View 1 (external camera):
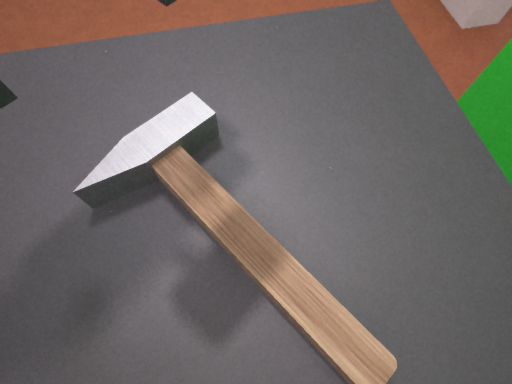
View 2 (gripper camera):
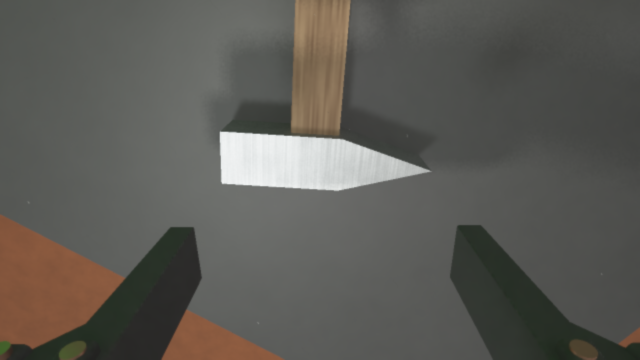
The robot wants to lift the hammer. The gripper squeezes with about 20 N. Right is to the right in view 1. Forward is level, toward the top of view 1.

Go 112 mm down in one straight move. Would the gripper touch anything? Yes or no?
Yes
